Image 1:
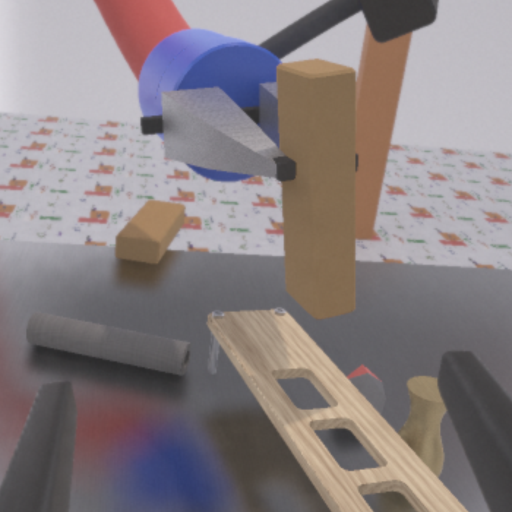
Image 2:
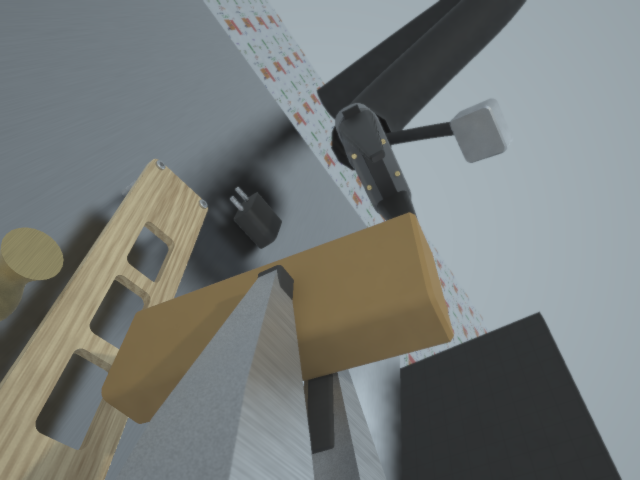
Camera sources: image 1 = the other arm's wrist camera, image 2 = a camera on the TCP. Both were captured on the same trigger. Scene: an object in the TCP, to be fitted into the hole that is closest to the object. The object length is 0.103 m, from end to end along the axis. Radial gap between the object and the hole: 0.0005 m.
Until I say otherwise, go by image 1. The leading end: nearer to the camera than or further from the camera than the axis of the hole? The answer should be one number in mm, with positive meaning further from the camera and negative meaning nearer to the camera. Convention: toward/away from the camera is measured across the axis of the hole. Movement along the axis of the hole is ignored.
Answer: 6.4

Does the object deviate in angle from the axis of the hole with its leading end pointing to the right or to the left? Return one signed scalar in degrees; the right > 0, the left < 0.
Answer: 10

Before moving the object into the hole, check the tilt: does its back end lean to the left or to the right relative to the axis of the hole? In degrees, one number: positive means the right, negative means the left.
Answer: -10

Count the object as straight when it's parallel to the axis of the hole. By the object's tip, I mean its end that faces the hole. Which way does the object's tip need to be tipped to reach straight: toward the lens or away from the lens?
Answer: Toward the lens, by 4°.
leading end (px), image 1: [319, 301]
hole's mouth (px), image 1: [303, 387]
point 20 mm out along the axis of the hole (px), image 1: [310, 350]
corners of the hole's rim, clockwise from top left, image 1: [268, 370], [308, 367], [341, 406], [298, 410]
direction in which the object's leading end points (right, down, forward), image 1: [0.08, 0.89, 0.45]
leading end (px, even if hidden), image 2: [138, 365]
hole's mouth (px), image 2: [80, 396]
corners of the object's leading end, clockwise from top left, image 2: [137, 312], [168, 341], [139, 423], [99, 395]
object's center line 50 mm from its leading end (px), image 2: [264, 325]
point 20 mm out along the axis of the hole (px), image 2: [112, 378]
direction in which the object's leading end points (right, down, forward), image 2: [-0.90, 0.33, 0.30]
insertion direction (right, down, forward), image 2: [-0.80, 0.46, 0.38]
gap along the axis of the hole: 42.0 mm
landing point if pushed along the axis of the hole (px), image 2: [66, 405]
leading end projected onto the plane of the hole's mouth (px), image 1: [305, 381]
